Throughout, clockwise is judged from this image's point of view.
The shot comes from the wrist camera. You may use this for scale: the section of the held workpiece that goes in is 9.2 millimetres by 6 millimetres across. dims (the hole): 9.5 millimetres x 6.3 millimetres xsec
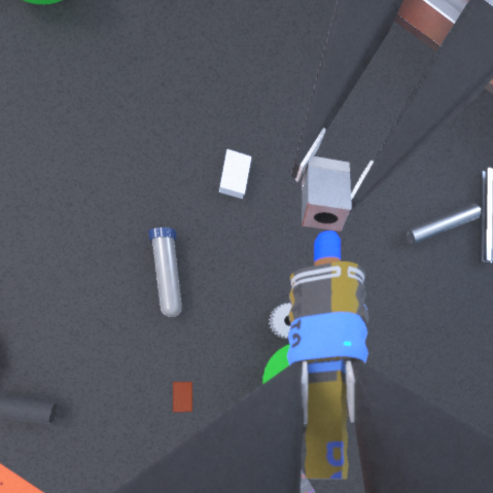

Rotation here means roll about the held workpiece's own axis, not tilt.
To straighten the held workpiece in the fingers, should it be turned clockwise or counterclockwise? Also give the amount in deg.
19.6° clockwise

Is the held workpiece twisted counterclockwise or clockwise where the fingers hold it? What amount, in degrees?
19.6° counterclockwise
